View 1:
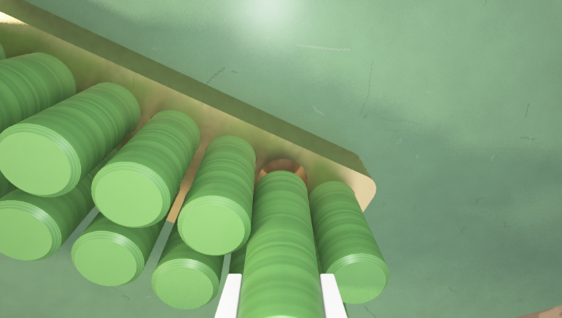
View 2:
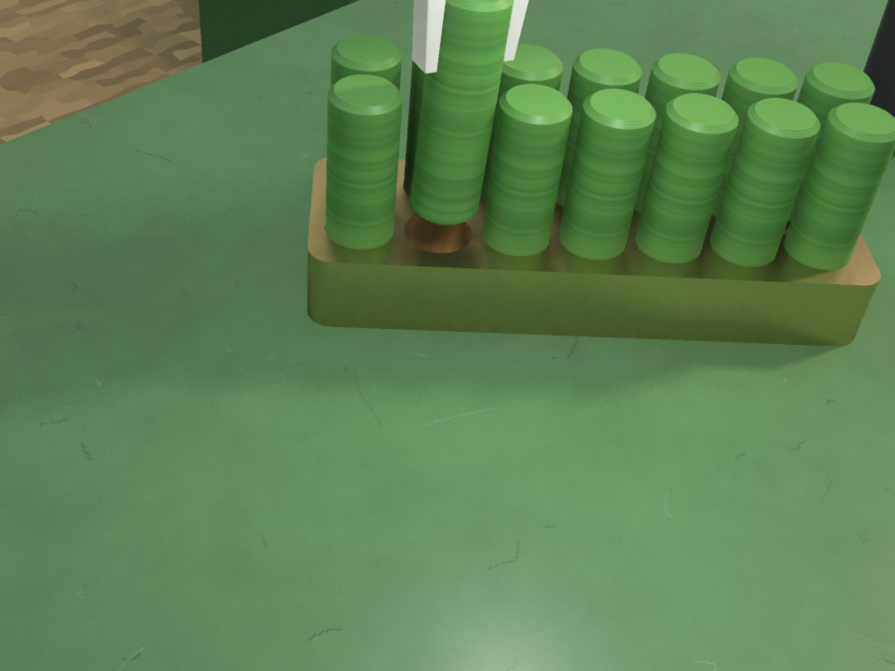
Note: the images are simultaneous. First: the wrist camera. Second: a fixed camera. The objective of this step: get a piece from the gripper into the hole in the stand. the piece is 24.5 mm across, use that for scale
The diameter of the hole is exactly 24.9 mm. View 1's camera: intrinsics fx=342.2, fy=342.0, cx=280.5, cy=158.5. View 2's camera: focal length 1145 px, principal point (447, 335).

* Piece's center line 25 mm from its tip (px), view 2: (452, 148)
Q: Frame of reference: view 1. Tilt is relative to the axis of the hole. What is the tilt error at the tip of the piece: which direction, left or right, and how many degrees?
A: Right, 2°
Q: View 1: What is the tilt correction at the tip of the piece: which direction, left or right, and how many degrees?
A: Left, 2°
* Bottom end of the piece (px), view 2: (443, 208)
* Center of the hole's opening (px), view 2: (438, 231)
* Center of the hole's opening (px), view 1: (282, 181)
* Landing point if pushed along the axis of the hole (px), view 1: (280, 181)
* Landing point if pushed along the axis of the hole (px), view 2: (441, 231)
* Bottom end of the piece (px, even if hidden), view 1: (281, 191)
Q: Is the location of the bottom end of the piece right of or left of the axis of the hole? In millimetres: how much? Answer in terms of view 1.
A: Left, 1.3 mm
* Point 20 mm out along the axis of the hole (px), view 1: (284, 203)
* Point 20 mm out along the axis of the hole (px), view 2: (442, 185)
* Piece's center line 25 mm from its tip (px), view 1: (281, 222)
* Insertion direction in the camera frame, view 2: [-0.08, 0.74, 0.66]
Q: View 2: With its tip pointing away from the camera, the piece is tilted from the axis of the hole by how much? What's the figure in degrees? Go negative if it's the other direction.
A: -1
